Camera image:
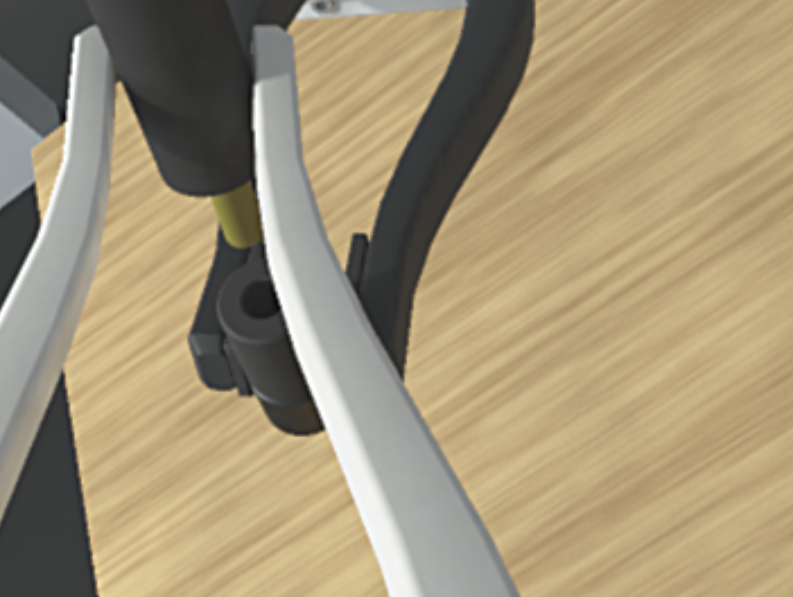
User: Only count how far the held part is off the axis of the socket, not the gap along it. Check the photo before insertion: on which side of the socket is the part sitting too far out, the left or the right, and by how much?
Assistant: The right, 1 mm
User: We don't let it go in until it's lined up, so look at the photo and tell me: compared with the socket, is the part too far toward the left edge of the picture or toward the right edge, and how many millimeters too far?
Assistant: Toward the right edge, 1 mm
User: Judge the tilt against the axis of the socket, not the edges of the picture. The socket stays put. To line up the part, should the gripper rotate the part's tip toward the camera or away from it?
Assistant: Rotate the tip 6° away from the camera.
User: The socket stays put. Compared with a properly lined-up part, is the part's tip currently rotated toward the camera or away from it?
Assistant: The tip is rotated 6° toward the camera.
